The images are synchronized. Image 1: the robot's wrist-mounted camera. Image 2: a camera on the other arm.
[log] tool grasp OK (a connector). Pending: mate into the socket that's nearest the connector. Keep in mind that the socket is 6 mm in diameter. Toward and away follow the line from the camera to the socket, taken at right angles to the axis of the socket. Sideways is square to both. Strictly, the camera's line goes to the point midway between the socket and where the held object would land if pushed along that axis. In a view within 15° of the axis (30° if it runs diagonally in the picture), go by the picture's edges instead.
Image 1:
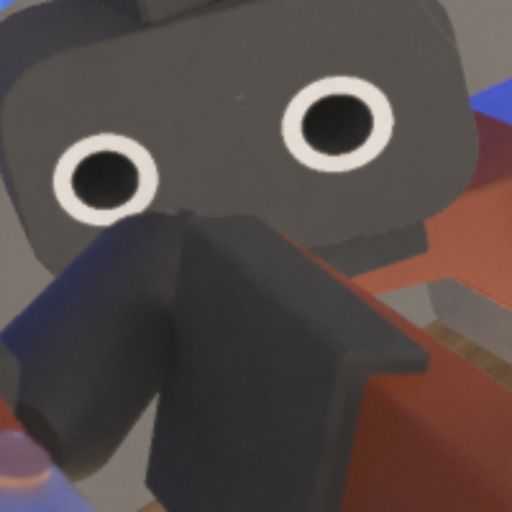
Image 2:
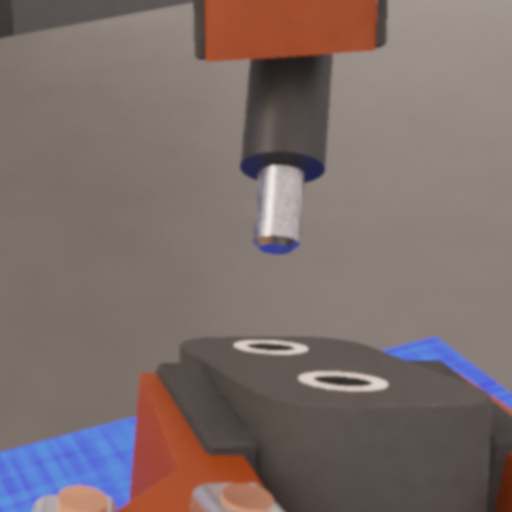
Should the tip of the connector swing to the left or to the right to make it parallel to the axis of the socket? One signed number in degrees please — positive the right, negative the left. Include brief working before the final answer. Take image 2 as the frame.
Tip at (275, 249)
20 mm back along its center line: (287, 105)
If it were straight, that would be at (279, 87)
The difference has a component of 8.0 px to the right
At about 8.48 px/mm, that's 8.0 / 8.48 = 0.9 mm
Its rear end leans asin(0.9 / 20) = 3° that way, so its tip points to the left
So: +3
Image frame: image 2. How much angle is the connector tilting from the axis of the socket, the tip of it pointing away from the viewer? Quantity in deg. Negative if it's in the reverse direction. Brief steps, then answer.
If it were straight, the connector would be seen about 85° from end-on
It's seen about 110° from end-on
Its rear end leans 110 - 85 = 25° away from the viewer, so its tip points toward the viewer
So: -25
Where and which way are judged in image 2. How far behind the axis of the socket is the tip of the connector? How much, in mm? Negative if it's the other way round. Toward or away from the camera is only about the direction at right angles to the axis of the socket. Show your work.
Image 2: tip at (275, 249), socket at (270, 347)
Image 1: tip at (187, 237), socket at (105, 180)
Let g be the gap along the axis, d the offset away from image 2's camera, and s the offset to the right in image 2
s ≈ 0.3 mm
In image 2 it looks 12.2 mm out along the axis: 0.98 g + 0.18 d = 12.2
In image 1 it looks 3.4 mm across the axis (right is positive): -0.82 d + 0.58 s = 3.4
Solving: g = 13.2 mm, d = -3.9 mm
So: -3.9
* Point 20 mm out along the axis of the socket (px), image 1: (155, 267)
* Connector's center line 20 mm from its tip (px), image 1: (128, 305)
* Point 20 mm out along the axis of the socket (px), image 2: (274, 192)
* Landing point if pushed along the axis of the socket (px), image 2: (272, 352)
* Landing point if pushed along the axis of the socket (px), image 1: (151, 182)
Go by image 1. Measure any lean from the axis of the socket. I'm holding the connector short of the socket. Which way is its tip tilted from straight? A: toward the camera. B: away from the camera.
B
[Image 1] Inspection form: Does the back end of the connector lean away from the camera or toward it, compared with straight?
The back end leans 18° toward the camera.
